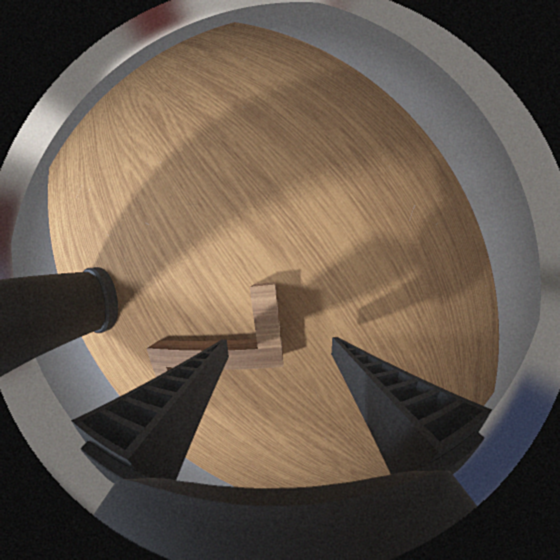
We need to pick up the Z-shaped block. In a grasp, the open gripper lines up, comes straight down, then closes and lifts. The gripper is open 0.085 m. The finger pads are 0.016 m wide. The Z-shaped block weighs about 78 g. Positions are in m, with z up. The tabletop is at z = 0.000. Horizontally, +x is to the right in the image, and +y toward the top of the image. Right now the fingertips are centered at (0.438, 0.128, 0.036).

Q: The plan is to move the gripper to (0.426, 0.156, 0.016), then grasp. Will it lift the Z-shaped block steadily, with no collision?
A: Yes.

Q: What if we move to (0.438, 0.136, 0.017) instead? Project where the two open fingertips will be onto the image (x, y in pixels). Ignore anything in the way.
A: (232, 331) and (326, 329)
